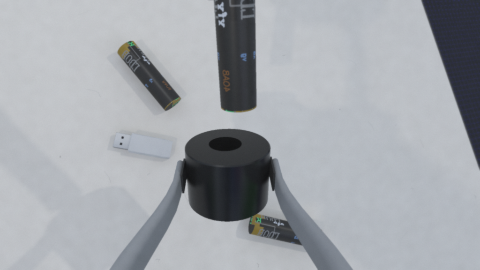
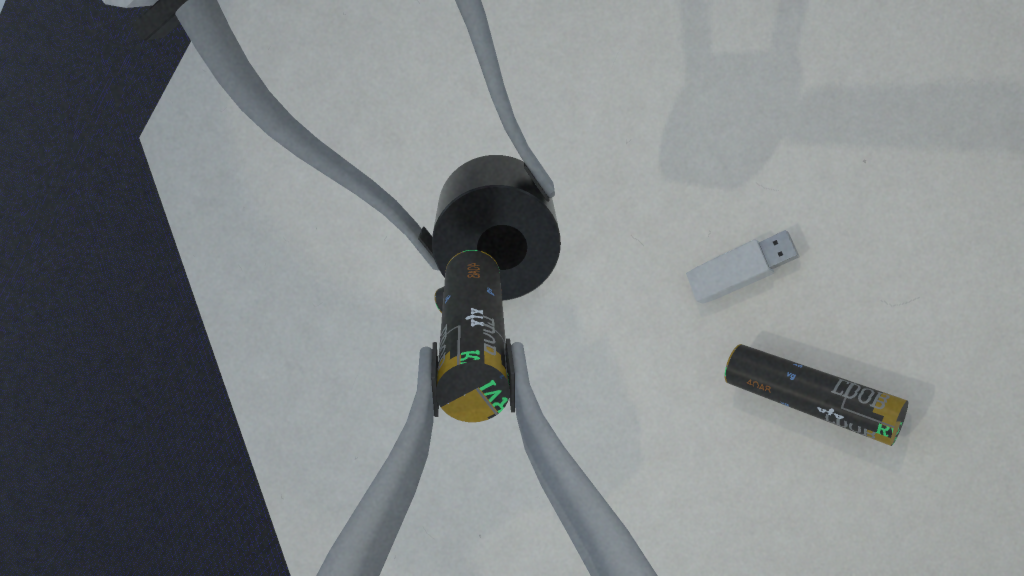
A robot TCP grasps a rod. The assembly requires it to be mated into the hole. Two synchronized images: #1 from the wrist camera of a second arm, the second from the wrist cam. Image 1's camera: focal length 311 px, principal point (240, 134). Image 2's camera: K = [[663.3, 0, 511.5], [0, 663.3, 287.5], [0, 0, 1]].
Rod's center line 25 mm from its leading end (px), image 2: (472, 313)
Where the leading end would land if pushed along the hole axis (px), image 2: (474, 242)
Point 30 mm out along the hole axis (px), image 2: (503, 290)
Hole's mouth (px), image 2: (502, 247)
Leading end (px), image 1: (238, 106)
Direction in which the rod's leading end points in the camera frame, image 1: [0.04, 0.91, 0.42]

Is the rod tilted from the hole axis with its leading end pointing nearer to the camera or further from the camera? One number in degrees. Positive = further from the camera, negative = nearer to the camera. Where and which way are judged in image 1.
1
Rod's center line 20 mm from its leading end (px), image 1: (237, 64)
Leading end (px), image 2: (472, 274)

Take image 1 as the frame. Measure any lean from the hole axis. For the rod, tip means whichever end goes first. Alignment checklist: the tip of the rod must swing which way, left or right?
left

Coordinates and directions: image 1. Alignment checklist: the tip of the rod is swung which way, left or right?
right
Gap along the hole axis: 23.5 mm
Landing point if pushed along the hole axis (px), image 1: (238, 149)

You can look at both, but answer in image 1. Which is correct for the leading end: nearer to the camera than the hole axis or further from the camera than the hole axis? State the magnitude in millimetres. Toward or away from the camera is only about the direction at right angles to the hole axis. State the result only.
7.2 mm nearer

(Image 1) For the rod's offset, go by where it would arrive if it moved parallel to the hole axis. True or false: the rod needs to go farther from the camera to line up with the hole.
True
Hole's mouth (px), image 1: (225, 143)
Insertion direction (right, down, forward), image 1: [-0.01, 0.91, 0.41]
